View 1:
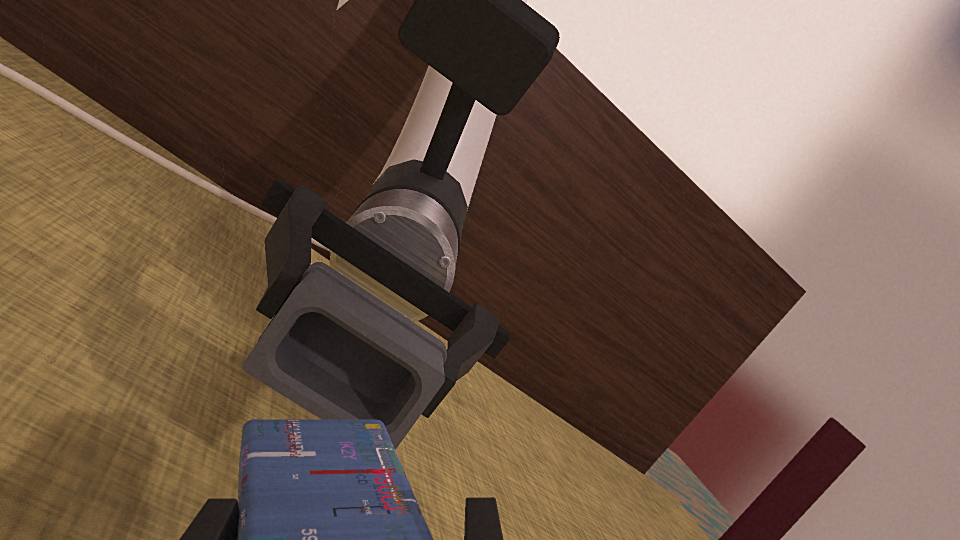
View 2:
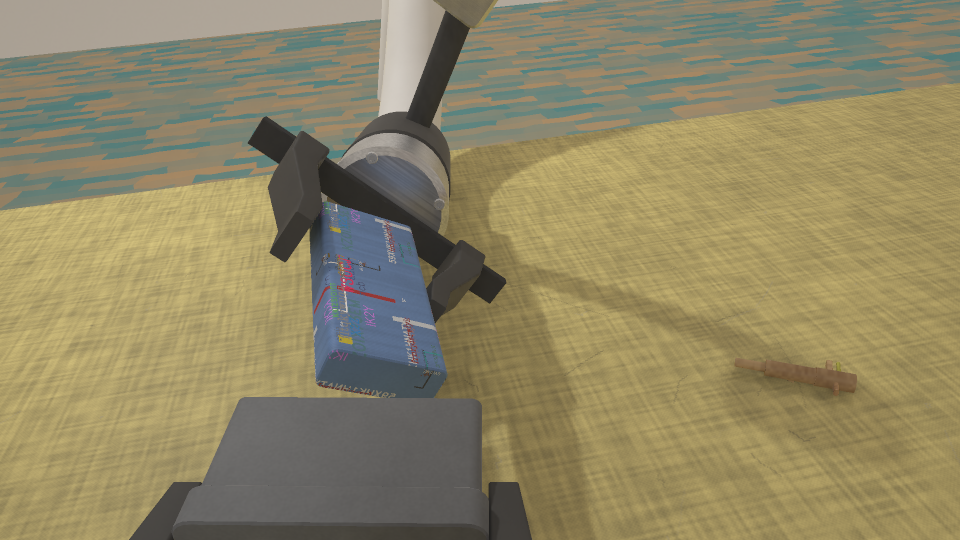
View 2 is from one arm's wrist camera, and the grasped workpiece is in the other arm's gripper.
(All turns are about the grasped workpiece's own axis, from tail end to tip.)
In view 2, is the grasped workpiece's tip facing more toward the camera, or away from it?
toward
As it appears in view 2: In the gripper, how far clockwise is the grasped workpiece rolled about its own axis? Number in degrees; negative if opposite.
-10
